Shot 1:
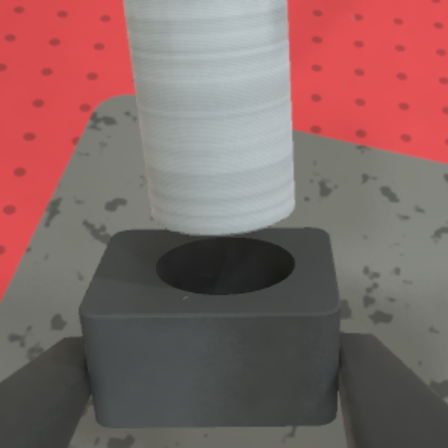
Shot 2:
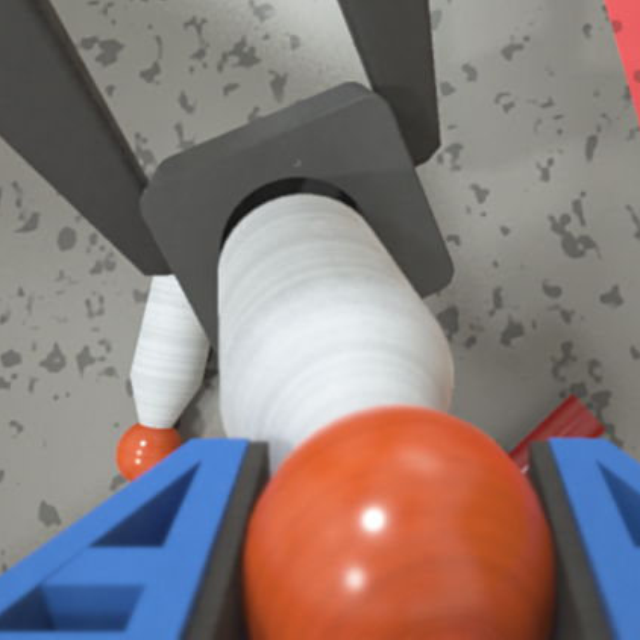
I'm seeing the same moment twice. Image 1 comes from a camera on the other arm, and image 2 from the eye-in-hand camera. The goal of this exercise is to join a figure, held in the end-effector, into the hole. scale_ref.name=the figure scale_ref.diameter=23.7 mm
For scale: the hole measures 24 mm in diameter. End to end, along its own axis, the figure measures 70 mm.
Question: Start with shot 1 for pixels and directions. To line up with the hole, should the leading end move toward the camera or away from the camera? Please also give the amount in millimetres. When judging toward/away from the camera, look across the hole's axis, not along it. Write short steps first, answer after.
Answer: Shot 1: leading end at (223, 210), hole at (225, 264)
Shot 2: leading end at (301, 272), hole at (297, 250)
Let g be the gap along the axis, d the offset away from shot 1's camera, and s the offset to the right in shot 1
s ≈ 0.1 mm
In shot 1 it looks 8.8 mm out along the axis: 0.91 g + 0.41 d = 8.8
In shot 2 it looks 3.2 mm out along the axis: 0.32 g + 0.91 d + 0.26 s = 3.2
Solving: g = 9.6 mm, d = 0.1 mm
=> 0.1 mm toward
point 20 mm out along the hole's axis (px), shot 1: (220, 148)
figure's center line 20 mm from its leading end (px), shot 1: (213, 85)
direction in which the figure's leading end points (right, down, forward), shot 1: [0.05, 0.86, 0.51]
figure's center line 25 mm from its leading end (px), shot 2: (326, 347)
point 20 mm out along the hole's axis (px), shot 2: (308, 298)
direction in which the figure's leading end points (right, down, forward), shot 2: [-0.24, -0.23, 0.94]
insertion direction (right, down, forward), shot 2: [-0.20, -0.23, 0.95]
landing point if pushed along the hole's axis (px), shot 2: (297, 251)
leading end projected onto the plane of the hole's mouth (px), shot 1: (226, 263)
